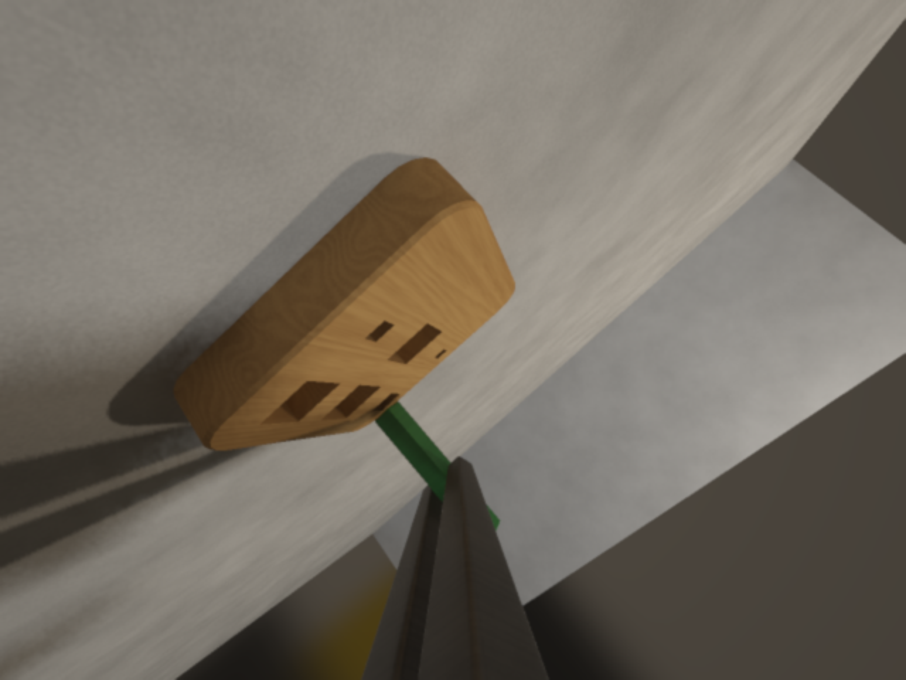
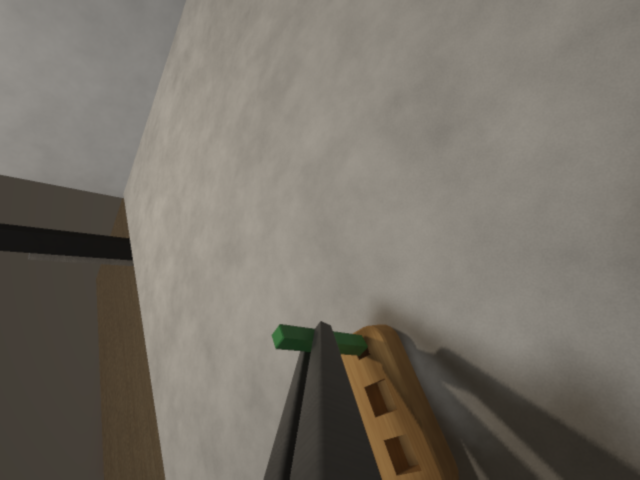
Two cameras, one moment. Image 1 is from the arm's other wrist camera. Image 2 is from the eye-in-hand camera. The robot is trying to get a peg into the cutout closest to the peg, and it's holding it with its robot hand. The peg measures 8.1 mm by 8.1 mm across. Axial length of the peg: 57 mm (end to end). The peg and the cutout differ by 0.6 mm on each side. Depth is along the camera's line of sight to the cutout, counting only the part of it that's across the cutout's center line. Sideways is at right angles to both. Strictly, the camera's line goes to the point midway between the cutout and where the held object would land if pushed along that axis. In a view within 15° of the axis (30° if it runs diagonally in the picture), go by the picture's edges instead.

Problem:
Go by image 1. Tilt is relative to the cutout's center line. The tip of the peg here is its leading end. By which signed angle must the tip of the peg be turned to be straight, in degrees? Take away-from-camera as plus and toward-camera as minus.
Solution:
+9.9°
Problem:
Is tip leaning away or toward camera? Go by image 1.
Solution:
toward
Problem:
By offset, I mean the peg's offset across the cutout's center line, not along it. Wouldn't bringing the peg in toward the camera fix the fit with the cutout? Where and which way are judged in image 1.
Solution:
Yes
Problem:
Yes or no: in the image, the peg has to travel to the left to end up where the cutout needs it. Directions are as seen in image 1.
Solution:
No
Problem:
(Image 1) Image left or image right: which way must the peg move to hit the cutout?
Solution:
Image right
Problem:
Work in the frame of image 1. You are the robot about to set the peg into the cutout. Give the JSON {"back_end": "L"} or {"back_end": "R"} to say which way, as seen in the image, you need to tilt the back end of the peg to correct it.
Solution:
{"back_end": "L"}
